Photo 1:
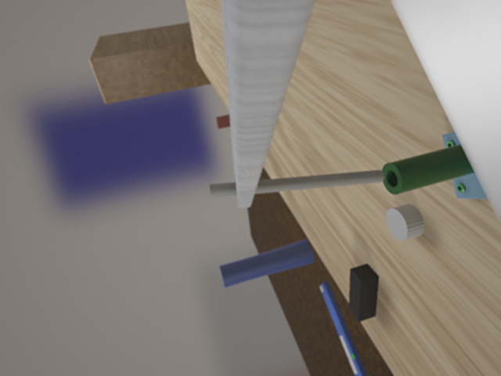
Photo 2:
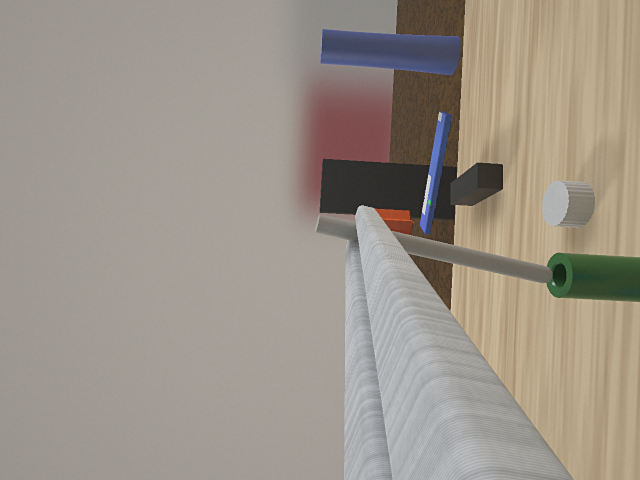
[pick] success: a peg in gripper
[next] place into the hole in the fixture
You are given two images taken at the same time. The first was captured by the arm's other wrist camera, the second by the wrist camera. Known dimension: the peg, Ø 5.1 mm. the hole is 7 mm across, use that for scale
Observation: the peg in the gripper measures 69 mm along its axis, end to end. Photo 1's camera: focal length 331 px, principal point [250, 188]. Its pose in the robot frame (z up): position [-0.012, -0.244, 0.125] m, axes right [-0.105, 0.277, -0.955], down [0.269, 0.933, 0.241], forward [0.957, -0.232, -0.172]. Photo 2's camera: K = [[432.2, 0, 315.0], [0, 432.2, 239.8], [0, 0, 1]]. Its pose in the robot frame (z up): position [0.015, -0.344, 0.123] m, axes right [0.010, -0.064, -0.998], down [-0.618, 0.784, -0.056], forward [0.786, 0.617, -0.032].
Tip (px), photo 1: [384, 175]
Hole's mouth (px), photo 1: [391, 178]
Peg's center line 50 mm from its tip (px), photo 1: [259, 186]
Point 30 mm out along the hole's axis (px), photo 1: [323, 197]
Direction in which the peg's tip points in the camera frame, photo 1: [0.99, -0.09, 0.09]
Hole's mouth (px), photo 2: [558, 275]
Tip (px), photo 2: [550, 276]
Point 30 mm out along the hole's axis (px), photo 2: [457, 269]
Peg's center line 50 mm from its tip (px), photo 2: [383, 238]
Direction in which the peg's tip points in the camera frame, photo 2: [0.97, 0.21, 0.11]
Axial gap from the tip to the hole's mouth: 4.0 mm
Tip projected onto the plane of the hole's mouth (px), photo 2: [564, 277]
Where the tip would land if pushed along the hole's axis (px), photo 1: [393, 173]
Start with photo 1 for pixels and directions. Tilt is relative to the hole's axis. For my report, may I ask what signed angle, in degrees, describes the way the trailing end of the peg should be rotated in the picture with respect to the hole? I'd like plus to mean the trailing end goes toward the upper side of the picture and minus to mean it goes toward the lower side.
-9°
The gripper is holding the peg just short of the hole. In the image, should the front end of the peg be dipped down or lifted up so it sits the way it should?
up
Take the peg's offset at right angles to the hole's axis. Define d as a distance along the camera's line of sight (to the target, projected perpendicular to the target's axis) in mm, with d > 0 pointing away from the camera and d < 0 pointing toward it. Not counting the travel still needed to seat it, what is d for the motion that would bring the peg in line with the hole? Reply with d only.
2.2
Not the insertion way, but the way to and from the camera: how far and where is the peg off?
2.2 mm too close to the camera
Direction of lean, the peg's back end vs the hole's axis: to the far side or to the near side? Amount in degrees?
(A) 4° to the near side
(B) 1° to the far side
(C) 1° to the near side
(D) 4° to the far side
D
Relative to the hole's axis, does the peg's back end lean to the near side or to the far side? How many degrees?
Far side, 4°
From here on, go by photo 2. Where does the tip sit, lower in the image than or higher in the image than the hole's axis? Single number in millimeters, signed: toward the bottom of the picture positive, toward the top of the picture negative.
0.4
